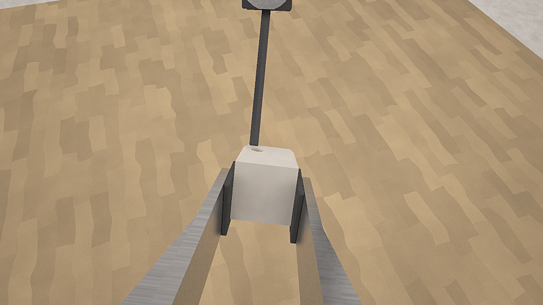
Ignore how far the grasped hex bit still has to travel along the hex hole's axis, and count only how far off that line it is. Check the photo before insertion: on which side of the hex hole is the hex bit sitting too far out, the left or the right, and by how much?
The left, 2 mm
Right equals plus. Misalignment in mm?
-2 mm
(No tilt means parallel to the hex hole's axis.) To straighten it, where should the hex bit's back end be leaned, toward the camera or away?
It should be leaned toward the camera.
